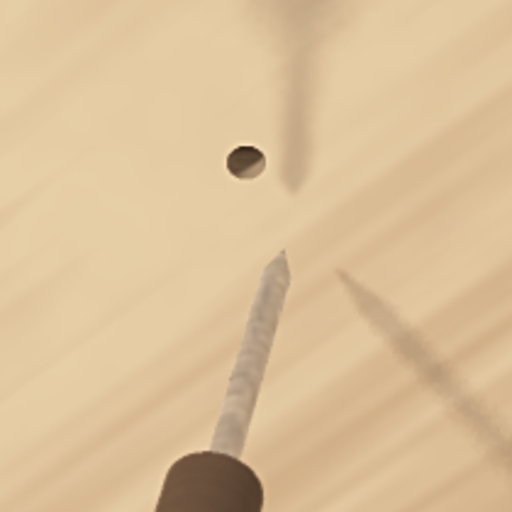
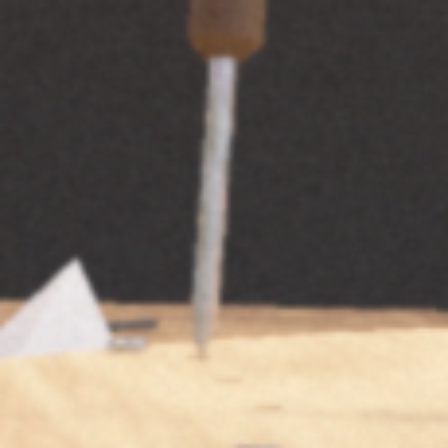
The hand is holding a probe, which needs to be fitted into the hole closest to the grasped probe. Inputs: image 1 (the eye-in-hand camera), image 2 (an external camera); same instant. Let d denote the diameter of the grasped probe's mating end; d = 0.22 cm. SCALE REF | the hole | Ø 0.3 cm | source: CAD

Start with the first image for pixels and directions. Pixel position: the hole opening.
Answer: x=246, y=162
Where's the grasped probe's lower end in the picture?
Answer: x=283, y=251
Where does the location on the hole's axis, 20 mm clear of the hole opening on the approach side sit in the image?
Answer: x=252, y=313
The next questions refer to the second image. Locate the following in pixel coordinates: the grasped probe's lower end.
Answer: x=201, y=361
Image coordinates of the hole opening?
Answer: x=267, y=406
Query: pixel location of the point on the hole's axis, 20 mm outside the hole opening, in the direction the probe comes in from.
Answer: x=262, y=182
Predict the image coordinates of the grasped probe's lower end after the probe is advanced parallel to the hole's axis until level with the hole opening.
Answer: x=202, y=407
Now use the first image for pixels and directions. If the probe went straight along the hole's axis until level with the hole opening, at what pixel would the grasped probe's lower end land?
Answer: x=281, y=221
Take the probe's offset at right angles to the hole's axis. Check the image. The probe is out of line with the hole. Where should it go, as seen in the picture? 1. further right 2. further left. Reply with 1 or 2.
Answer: 2
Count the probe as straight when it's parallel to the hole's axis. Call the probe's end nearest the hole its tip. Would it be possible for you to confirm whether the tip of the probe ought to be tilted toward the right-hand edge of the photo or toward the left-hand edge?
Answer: It ought to be tilted toward the left-hand edge.
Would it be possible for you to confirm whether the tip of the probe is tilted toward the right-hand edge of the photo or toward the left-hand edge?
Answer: It is tilted toward the right-hand edge.
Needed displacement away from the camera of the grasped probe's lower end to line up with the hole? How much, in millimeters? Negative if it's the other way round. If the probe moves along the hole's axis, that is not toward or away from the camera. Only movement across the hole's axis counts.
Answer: -5.4
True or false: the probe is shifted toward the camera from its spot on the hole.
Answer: False
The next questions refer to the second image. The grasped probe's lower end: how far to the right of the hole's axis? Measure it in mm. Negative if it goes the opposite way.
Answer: -5.9
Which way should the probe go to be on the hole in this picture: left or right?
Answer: right
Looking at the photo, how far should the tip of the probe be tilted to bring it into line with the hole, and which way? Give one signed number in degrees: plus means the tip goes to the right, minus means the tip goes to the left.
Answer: 6°
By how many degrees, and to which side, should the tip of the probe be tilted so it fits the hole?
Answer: 6° to the right
